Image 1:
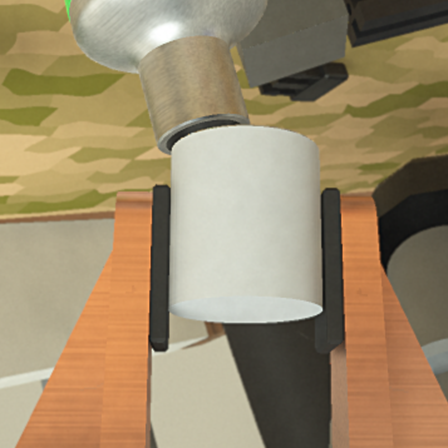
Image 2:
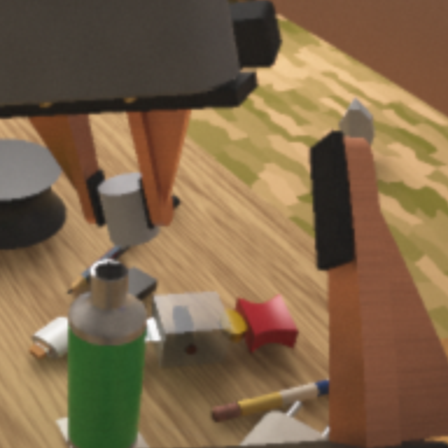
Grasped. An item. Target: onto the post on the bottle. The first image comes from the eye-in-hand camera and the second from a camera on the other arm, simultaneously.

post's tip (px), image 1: x=204, y=137
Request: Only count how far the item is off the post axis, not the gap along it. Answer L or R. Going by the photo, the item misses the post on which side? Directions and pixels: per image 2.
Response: R
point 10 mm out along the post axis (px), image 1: x=220, y=198
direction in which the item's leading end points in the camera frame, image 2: [0.22, 0.91, 0.35]
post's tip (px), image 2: x=109, y=270
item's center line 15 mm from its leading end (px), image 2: x=127, y=199
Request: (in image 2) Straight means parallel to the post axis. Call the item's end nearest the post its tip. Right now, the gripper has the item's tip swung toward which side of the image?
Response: Right
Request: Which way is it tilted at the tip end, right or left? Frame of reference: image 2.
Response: right
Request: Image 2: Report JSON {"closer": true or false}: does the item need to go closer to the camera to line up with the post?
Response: {"closer": true}
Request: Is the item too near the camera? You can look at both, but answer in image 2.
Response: No
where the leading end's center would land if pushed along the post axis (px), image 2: x=133, y=254
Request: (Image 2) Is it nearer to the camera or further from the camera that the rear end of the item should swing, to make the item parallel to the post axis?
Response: nearer
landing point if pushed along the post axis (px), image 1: x=228, y=91
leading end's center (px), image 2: x=135, y=234
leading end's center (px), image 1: x=245, y=151
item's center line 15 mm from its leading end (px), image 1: x=245, y=261
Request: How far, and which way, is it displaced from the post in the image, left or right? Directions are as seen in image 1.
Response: 5 mm right
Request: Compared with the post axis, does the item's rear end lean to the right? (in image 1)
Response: no
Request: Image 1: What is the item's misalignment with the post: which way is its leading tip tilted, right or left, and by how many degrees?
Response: Right, 15 degrees
